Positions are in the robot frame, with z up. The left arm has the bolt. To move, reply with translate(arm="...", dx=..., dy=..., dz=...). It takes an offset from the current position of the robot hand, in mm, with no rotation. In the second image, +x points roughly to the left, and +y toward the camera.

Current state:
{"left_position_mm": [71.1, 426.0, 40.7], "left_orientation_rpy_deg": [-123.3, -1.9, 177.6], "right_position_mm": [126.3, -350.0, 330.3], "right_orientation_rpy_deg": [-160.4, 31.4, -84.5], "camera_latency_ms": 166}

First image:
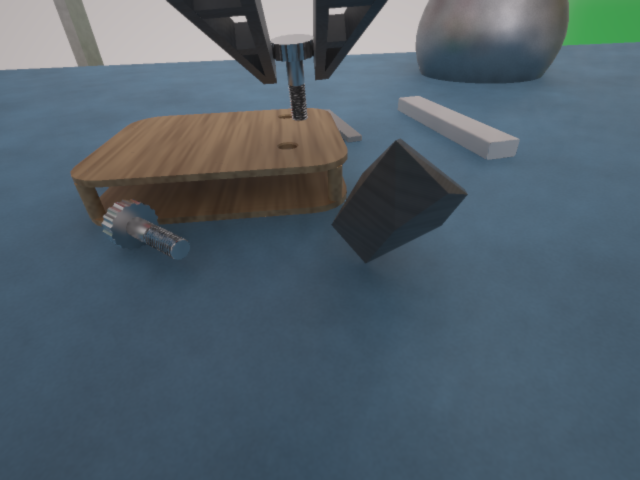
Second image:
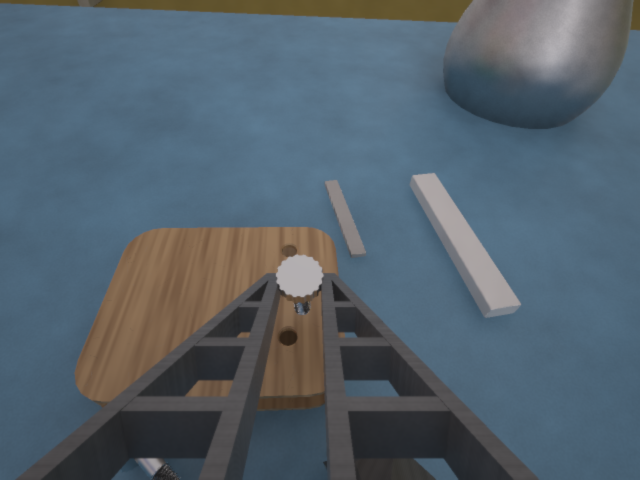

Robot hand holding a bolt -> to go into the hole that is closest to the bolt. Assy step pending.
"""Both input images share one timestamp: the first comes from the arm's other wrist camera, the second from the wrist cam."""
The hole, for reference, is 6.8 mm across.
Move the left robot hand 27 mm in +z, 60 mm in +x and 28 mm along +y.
translate(arm="left", dx=60.0, dy=28.0, dz=27.0)

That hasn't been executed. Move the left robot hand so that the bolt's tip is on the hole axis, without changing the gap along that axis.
translate(arm="left", dx=5.3, dy=7.2, dz=0.0)
